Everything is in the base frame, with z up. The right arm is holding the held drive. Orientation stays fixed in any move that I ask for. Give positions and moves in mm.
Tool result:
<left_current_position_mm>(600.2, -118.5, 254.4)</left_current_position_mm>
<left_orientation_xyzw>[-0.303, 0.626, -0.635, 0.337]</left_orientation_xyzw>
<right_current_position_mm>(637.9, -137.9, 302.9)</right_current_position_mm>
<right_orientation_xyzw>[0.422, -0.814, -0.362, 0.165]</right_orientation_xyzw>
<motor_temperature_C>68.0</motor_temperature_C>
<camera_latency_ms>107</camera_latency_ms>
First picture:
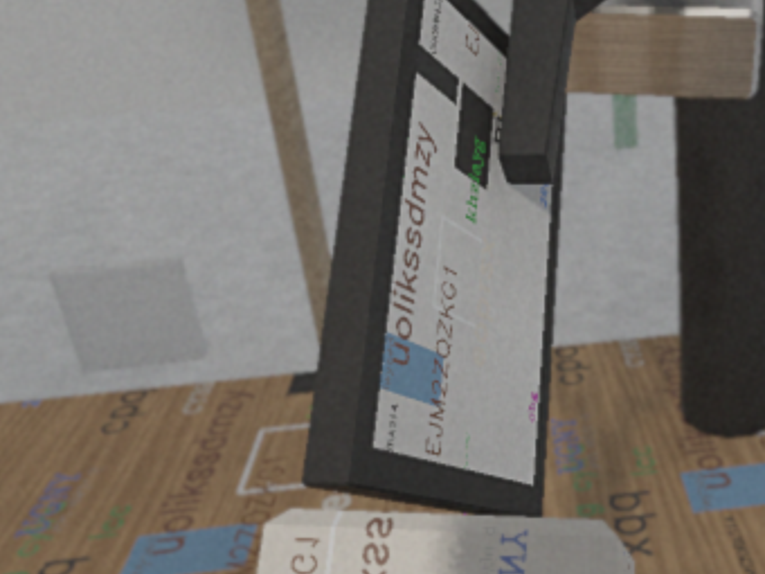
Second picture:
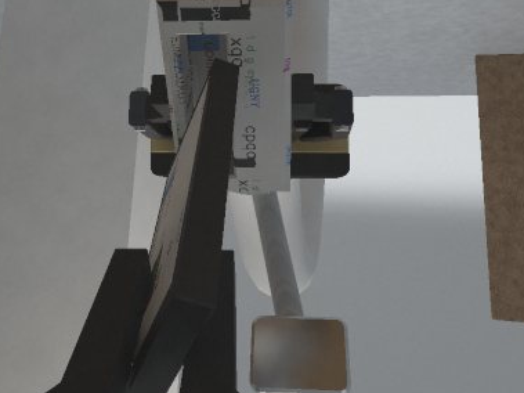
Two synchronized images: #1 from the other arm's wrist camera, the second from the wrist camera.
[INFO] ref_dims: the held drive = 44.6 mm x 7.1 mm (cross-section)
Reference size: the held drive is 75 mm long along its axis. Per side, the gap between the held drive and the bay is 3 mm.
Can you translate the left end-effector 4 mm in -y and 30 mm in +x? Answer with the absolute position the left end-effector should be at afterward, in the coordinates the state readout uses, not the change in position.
(630.2, -122.5, 254.4)
